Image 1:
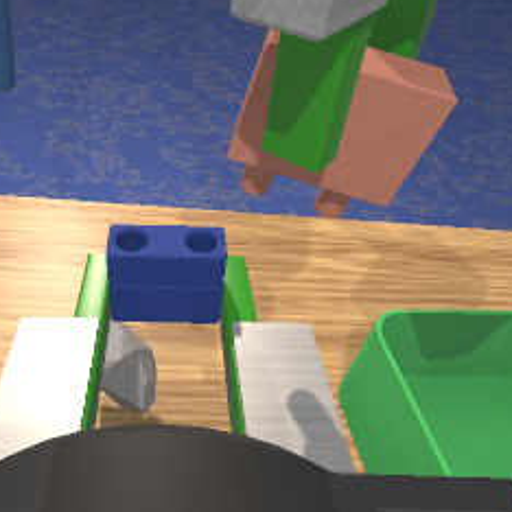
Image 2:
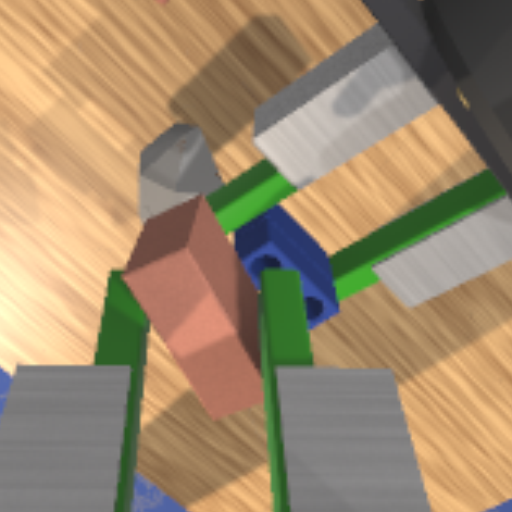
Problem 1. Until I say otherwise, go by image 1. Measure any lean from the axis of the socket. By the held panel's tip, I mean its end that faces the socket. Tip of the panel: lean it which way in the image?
Right
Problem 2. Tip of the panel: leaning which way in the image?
Left
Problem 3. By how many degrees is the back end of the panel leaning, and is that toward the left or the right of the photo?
11°, toward the right.
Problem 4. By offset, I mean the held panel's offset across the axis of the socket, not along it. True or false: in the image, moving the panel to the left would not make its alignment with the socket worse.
True
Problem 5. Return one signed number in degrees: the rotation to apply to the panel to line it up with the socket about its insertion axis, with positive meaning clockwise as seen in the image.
-12
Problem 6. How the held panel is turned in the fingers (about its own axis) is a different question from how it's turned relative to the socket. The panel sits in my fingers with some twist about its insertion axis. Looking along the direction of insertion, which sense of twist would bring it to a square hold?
Clockwise
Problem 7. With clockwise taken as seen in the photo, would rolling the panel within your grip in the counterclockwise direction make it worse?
Yes
